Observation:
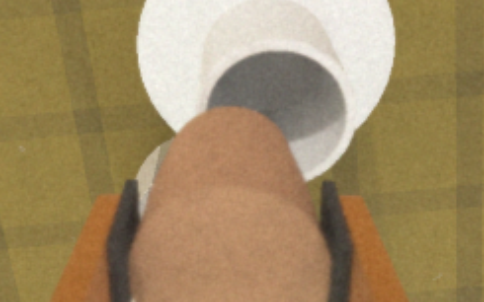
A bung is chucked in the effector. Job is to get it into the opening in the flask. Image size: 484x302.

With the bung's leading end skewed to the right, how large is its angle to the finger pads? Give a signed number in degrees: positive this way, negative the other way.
0

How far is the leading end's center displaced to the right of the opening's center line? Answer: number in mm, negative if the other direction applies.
-9.0

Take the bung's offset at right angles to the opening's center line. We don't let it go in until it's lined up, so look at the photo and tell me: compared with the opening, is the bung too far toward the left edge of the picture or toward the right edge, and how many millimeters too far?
Toward the left edge, 9.0 mm

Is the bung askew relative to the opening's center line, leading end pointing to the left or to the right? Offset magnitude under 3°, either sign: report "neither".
neither

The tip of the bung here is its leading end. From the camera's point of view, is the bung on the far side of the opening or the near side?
The far side
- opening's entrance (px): (276, 116)
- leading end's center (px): (229, 162)
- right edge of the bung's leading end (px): (290, 158)
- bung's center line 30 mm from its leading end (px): (229, 269)
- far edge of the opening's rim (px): (279, 179)
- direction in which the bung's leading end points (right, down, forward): [0.01, -0.30, 0.95]
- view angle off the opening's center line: 25°

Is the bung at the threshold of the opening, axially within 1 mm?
no
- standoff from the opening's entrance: 4.6 mm
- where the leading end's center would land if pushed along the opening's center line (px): (229, 150)
